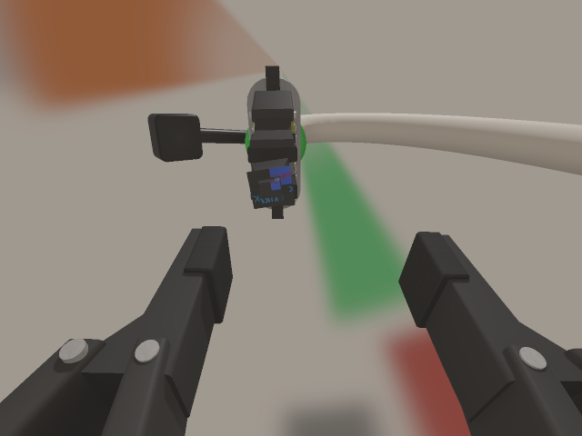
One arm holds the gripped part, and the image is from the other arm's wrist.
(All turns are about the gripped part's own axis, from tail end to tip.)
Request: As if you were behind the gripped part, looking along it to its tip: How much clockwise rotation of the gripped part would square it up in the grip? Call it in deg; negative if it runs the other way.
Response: -7

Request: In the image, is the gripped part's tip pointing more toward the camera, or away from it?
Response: Toward
